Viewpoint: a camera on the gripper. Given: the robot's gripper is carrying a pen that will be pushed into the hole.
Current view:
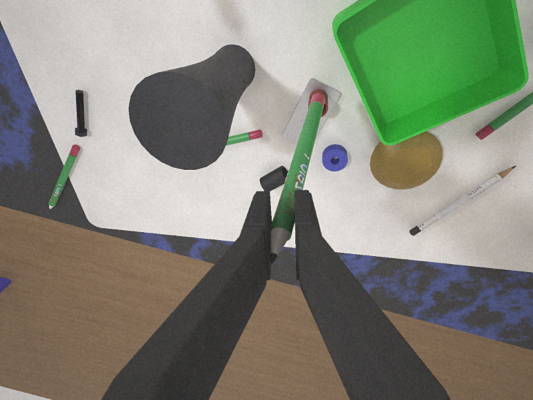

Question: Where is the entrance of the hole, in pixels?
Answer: (318, 108)
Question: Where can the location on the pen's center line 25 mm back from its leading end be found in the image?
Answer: (313, 116)
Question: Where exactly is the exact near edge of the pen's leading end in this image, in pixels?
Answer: (318, 93)
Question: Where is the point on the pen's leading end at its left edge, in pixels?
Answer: (313, 98)
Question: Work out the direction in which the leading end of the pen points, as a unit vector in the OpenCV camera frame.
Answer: [0.24, -0.66, 0.71]
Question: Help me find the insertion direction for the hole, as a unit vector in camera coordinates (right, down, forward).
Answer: [0.15, -0.58, 0.80]
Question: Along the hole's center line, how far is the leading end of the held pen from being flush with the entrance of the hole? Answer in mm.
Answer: Unclear at this size: about 49 to 80 mm. A closer look would help.
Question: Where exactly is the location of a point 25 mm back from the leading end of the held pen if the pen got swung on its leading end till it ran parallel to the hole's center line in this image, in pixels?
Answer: (318, 111)
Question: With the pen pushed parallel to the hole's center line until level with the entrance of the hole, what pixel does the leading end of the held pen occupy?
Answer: (319, 73)
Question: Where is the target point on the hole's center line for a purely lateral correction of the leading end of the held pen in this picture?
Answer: (316, 140)
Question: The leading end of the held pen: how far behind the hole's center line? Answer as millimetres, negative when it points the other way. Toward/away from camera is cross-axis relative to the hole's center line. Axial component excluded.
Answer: -31
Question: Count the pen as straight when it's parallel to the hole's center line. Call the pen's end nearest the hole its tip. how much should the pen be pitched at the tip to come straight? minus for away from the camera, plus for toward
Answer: -6.8°
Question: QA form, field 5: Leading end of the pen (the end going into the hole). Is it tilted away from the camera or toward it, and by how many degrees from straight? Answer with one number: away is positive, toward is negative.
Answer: -6.8°
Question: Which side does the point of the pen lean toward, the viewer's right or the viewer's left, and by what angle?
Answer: The viewer's right, 6.1°
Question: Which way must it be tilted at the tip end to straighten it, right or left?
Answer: left
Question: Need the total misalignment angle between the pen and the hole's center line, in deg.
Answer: 9.2
